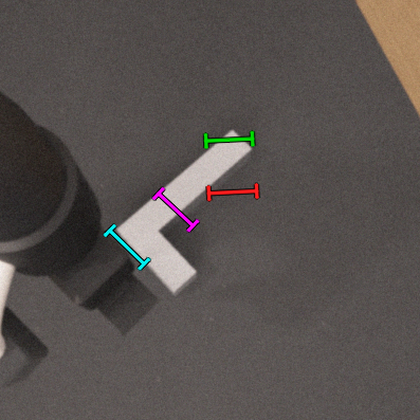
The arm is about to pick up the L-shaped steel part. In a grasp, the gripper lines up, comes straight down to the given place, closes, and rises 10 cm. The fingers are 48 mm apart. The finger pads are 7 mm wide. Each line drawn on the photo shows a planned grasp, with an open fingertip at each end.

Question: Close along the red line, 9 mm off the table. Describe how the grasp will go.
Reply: A finger hits the L-shaped steel part on the way in.
